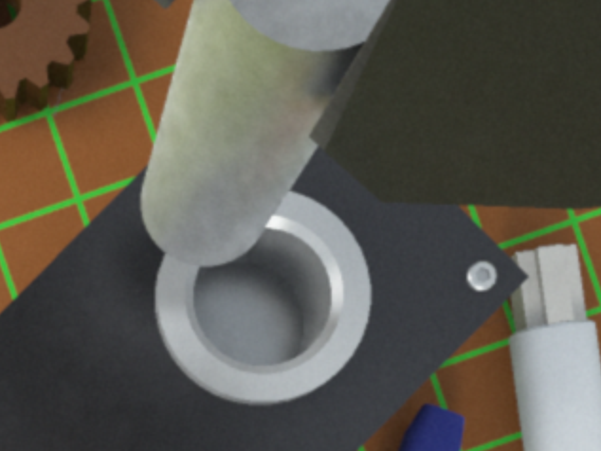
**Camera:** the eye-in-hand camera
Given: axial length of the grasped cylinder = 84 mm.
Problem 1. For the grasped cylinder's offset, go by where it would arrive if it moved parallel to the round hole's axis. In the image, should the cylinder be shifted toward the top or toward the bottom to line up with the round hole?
Toward the bottom

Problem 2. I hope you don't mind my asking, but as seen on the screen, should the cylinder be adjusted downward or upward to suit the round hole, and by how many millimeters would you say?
Downward, 9.8 mm

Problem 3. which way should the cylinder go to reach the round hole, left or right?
right

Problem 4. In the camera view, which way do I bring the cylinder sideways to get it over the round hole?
To the right

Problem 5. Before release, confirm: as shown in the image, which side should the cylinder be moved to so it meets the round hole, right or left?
Right
